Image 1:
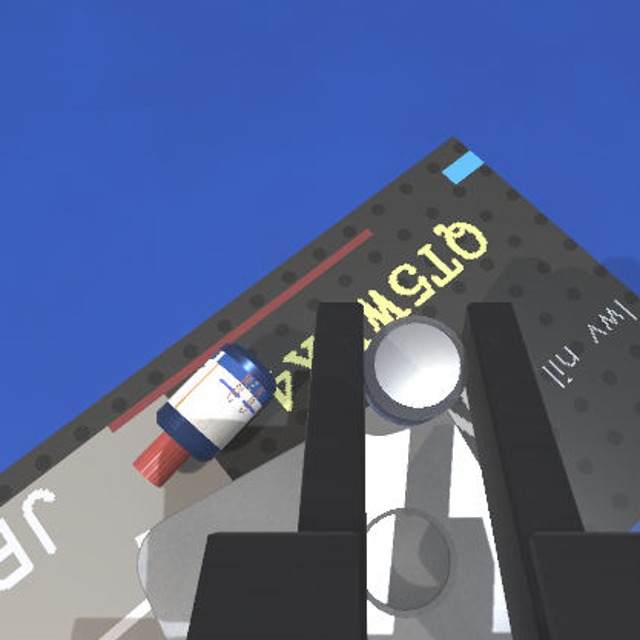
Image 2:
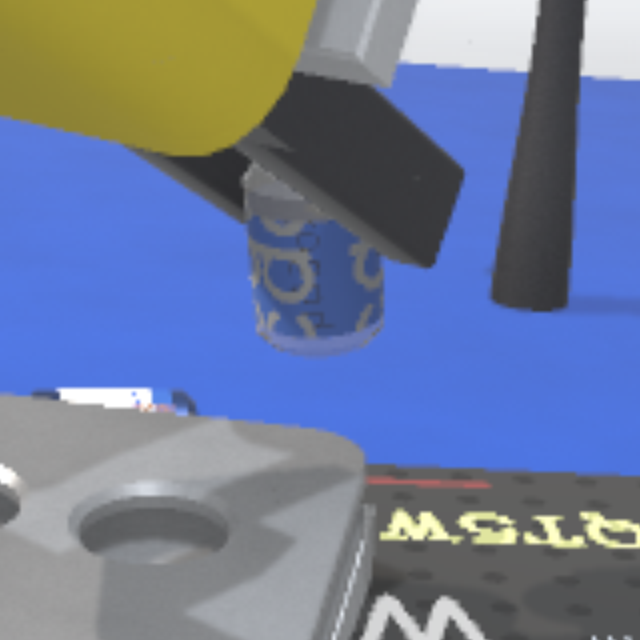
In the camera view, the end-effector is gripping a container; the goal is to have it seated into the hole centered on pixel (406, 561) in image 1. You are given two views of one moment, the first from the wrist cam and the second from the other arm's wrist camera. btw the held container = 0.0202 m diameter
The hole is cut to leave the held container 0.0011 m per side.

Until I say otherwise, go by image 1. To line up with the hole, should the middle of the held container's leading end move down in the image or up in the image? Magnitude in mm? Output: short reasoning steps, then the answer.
Leading end at [406, 383], hole at [406, 561]
Gap along the axis ≈ 15.6 mm
Pushed straight in, it lands at [397, 394]
Its miss has a component of 167.1 px up in the image
Scale that way ≈ 4.09 px/mm
Offset = 167.1 / 4.09 = 40.9 mm
Answer: down, 40.9 mm
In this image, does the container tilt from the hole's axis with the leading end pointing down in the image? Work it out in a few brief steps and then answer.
Leading end at [406, 383]
20 mm back along its center line: [414, 369]
If it were straight, that would be at [420, 364]
The difference has a component of 5.4 px down in the image
At about 4.9 px/mm, that's 5.4 / 4.9 = 1.1 mm
Its rear end leans asin(1.1 / 20) = 3° that way, so its leading end points up in the image
Answer: no
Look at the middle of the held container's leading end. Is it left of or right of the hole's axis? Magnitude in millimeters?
left, 1.4 mm
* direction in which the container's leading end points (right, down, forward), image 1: [0.00, 0.19, 0.98]
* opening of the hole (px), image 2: [153, 521]
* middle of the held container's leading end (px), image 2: [320, 336]
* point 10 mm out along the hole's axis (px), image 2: [150, 458]
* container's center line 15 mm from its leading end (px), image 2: [314, 237]
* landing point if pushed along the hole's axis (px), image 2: [318, 430]
